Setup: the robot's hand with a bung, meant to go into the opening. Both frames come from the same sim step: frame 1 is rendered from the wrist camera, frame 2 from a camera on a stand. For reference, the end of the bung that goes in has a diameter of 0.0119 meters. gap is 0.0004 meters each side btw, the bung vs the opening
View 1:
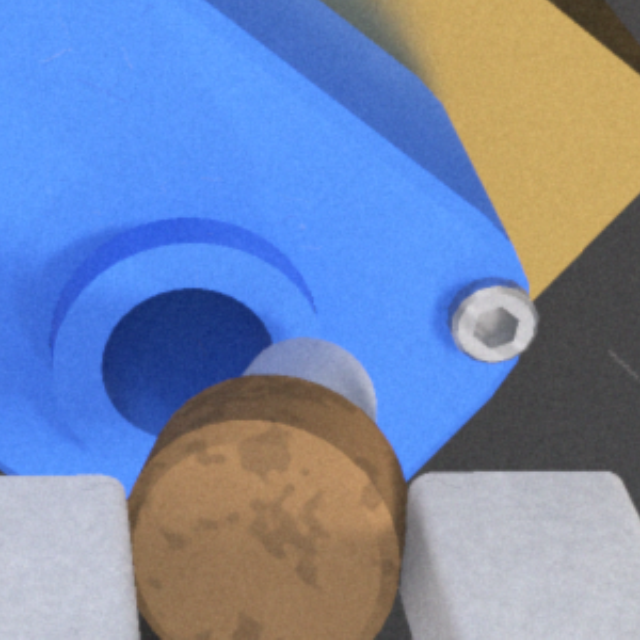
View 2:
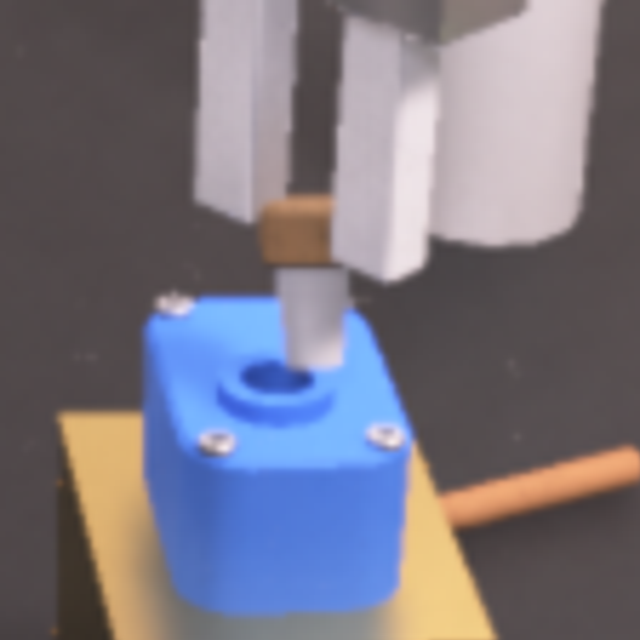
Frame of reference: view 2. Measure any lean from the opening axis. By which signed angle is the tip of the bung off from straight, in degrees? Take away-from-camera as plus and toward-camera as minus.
-17°
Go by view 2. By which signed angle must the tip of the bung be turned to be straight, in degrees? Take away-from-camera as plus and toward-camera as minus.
+17°
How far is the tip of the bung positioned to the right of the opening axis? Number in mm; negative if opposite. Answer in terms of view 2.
6.2
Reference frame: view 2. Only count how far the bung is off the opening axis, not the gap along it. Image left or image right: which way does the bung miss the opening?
Image right
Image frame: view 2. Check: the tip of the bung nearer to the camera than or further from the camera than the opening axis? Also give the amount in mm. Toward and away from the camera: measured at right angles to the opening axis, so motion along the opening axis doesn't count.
Nearer, 5.0 mm
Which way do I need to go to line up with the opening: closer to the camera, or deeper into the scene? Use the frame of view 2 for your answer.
Deeper into the scene.
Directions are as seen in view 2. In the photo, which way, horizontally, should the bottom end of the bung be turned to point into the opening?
Left
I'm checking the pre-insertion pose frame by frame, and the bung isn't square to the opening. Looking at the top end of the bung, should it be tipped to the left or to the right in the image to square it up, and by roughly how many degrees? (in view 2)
To the right, about 5°
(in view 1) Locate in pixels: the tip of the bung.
[308, 402]
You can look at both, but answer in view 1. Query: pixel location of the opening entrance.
[188, 365]
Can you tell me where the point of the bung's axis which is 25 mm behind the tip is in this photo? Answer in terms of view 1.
[258, 550]
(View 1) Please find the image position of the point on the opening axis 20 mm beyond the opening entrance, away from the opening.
[214, 524]
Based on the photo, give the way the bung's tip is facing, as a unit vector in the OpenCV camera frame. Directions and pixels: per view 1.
[0.23, -0.18, 0.96]
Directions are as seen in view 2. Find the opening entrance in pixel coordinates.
[276, 378]
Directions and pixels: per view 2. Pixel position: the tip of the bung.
[314, 364]
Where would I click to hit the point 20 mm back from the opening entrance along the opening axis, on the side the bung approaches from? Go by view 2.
[282, 268]
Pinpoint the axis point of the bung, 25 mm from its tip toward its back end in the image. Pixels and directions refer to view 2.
[311, 211]
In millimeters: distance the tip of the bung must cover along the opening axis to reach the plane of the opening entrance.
5.5 mm
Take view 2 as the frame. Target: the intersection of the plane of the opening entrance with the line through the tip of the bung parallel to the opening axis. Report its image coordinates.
[312, 394]
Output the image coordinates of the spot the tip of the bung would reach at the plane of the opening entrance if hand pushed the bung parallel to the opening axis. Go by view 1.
[297, 363]
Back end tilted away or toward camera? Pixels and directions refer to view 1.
toward
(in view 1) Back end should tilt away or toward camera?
away
